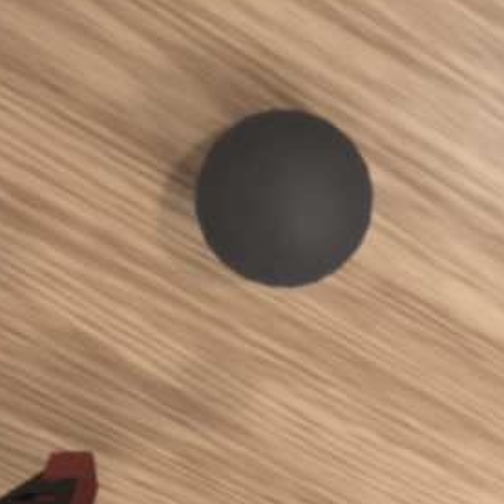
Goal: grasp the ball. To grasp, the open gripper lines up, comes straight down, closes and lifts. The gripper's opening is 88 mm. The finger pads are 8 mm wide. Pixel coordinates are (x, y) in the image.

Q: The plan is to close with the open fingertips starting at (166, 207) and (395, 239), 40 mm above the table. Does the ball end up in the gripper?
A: Yes
